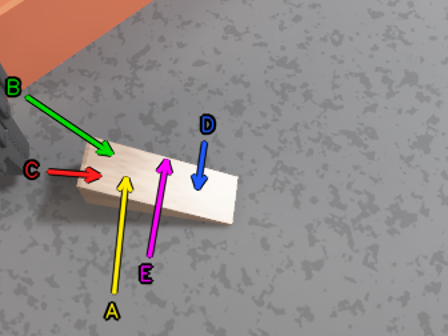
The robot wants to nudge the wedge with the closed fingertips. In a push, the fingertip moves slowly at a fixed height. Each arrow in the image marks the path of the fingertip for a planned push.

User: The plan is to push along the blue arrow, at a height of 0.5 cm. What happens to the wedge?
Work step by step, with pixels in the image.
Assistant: The push goes from [204, 143] to [197, 187].
In the image, it goes mostly down.
The center of mass is at [142, 182].
The push's line passes right of the center of mass.
Pushing down, right of the center of mass, turns it clockwise.
Answer: It slides, and turns clockwise by about 25° (seen from above).
